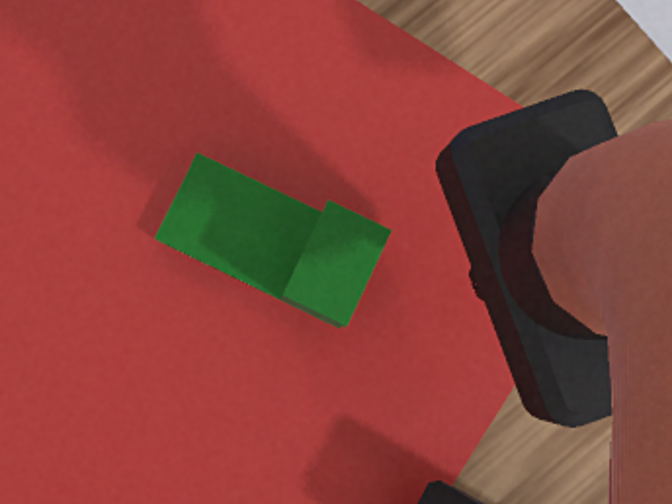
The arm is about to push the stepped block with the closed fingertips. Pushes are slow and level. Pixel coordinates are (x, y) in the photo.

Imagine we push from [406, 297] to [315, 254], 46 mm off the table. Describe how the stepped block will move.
It slides along with almost no turn.
